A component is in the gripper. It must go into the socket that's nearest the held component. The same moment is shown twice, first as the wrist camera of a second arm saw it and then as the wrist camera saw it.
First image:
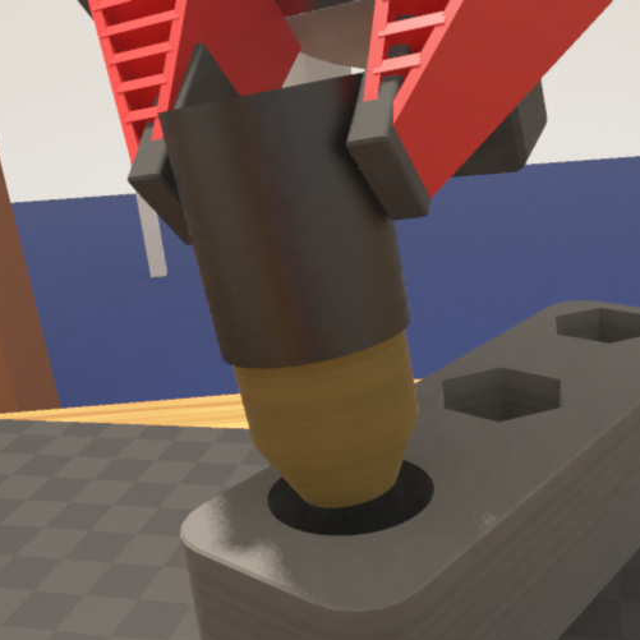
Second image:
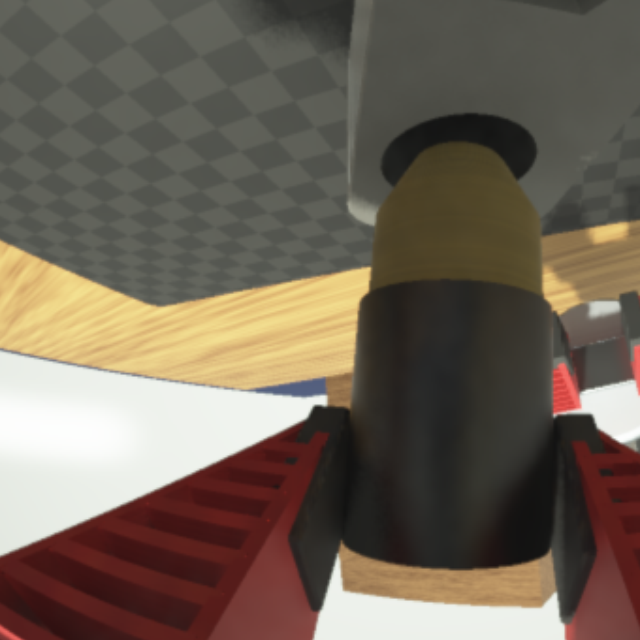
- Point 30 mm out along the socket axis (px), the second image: x=478, y=303
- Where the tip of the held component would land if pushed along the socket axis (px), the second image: x=458, y=162
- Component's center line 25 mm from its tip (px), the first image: x=322, y=361
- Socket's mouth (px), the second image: x=459, y=162
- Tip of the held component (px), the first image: x=349, y=484
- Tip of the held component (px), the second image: x=459, y=168
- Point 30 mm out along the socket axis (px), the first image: x=337, y=343
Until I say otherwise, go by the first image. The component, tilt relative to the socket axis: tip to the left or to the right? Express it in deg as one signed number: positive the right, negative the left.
6.7
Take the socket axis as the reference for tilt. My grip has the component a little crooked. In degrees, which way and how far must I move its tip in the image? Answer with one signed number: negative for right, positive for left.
6.7°
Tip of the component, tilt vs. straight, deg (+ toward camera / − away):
4.0°
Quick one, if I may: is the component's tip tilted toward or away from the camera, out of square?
Toward
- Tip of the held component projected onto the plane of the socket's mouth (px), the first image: x=349, y=491
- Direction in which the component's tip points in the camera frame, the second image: [0.04, -0.94, 0.33]
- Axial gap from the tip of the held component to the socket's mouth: 1.4 mm
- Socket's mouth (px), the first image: x=350, y=491
